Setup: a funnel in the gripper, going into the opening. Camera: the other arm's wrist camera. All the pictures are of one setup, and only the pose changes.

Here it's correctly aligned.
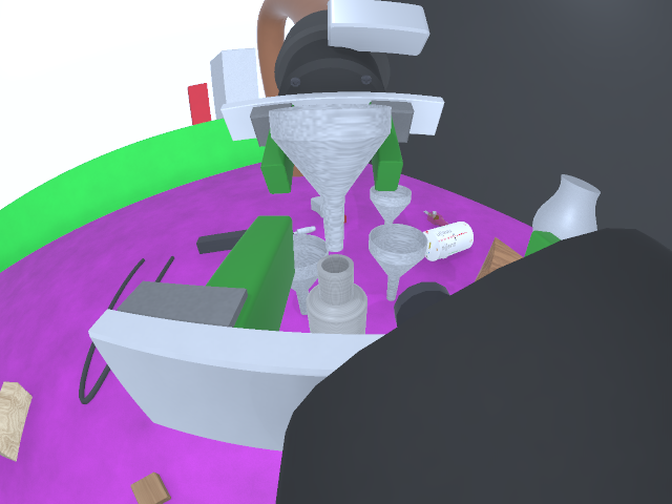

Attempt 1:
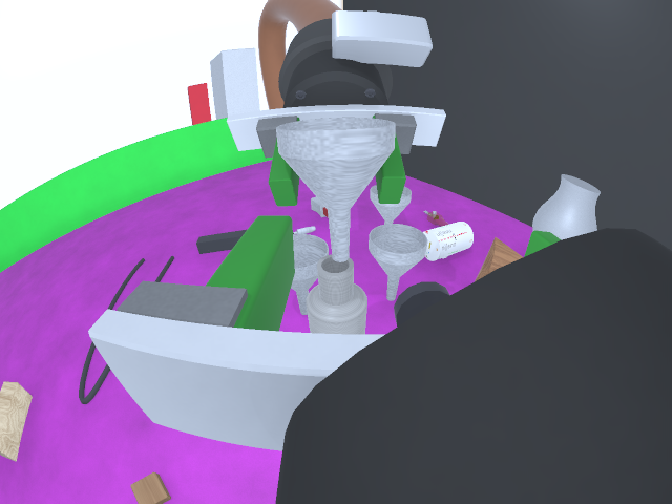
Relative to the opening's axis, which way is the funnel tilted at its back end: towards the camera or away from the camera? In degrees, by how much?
0°
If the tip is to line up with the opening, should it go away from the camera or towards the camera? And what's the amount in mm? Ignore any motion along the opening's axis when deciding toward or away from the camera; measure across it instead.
towards, 1 mm
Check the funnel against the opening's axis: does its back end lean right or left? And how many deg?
left, 1°
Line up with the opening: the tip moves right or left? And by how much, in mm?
left, 3 mm
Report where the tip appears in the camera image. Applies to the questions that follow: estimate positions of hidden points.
[340, 257]
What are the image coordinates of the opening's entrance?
[335, 264]
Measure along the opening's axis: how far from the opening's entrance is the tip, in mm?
3 mm

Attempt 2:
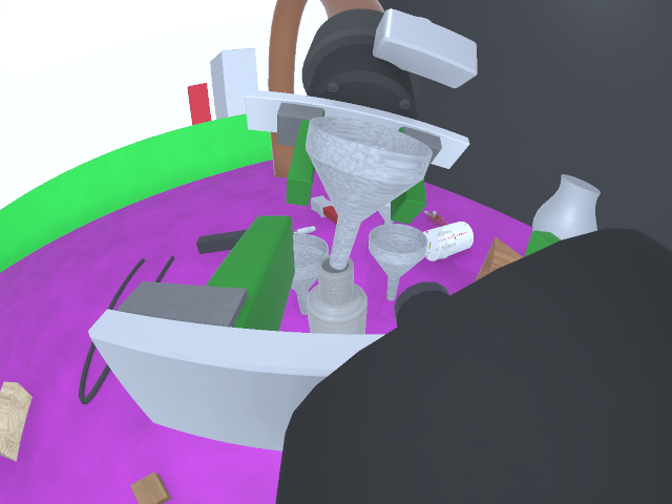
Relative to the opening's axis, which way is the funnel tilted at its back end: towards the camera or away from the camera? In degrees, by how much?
towards, 5°
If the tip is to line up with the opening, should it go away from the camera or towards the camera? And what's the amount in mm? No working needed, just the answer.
away, 2 mm
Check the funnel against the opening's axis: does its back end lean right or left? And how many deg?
right, 13°
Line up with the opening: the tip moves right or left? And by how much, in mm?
left, 1 mm
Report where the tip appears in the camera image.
[337, 263]
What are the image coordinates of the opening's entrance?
[335, 264]
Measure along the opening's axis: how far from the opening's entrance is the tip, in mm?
2 mm

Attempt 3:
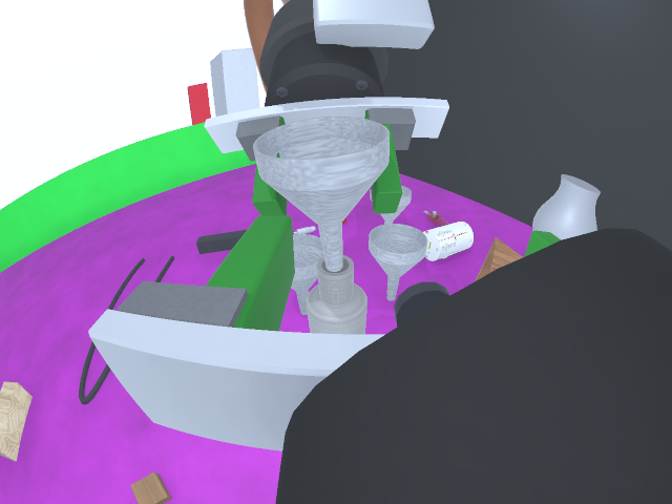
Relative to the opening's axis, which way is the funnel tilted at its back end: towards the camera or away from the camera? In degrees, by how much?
towards, 9°
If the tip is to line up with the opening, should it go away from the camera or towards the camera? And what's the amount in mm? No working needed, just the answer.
away, 4 mm
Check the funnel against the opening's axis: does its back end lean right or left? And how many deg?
left, 3°
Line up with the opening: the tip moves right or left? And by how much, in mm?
0 mm
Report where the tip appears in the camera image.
[334, 265]
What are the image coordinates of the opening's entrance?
[335, 264]
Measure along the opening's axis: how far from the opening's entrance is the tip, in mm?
2 mm

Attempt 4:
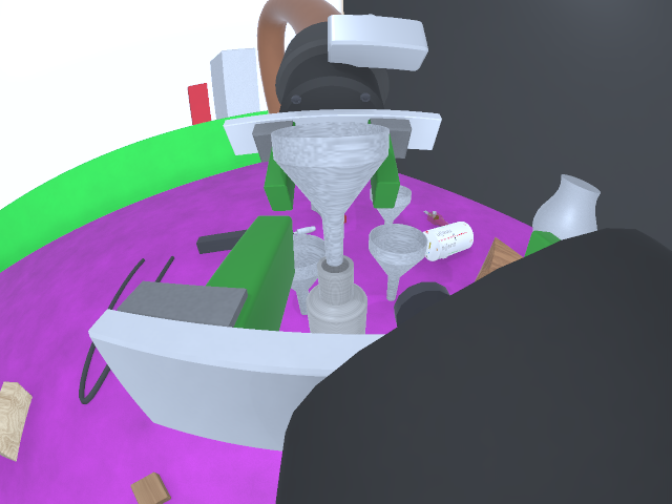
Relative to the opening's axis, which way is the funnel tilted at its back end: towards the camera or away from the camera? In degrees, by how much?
0°
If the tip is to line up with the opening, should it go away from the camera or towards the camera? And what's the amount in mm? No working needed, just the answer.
towards, 1 mm
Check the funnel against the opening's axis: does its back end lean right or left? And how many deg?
0°
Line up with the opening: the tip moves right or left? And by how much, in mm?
0 mm
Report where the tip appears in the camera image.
[334, 261]
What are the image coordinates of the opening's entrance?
[335, 264]
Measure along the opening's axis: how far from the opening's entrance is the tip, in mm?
1 mm

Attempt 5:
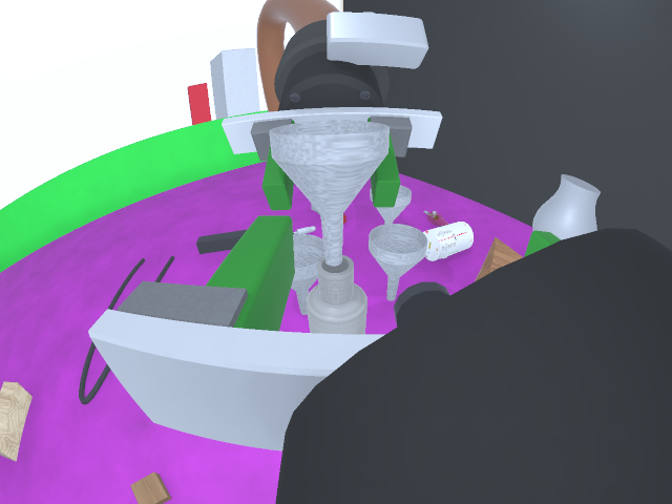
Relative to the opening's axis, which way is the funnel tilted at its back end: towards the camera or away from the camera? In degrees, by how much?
0°
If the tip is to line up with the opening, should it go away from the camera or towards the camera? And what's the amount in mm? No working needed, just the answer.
0 mm
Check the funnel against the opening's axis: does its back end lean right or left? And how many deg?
0°
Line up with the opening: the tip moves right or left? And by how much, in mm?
right, 1 mm
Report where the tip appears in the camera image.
[333, 261]
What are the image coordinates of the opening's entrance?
[335, 264]
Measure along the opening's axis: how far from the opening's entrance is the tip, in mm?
2 mm

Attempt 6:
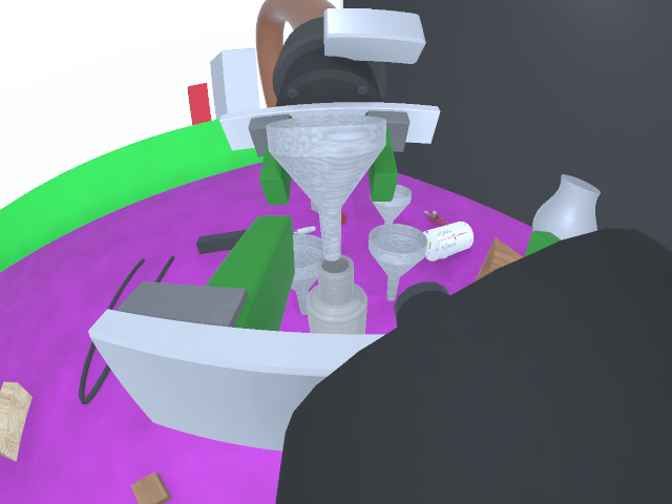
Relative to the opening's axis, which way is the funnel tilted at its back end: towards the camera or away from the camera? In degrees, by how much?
0°
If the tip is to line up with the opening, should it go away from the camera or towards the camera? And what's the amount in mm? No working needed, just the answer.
towards, 1 mm
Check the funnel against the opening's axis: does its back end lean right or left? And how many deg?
0°
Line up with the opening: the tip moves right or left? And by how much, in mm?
right, 1 mm
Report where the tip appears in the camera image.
[332, 256]
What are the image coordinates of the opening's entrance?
[335, 264]
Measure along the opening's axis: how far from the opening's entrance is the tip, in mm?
5 mm

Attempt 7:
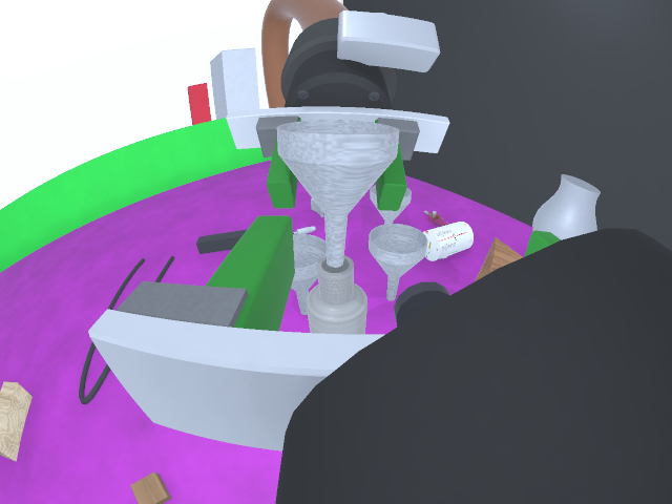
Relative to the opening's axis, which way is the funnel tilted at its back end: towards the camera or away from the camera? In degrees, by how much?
0°
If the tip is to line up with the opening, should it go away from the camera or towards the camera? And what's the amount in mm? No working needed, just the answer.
away, 2 mm
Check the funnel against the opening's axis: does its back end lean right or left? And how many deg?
right, 3°
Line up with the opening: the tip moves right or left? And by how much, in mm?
0 mm
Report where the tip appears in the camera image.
[335, 262]
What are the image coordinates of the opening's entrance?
[335, 264]
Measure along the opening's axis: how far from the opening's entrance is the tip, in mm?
2 mm
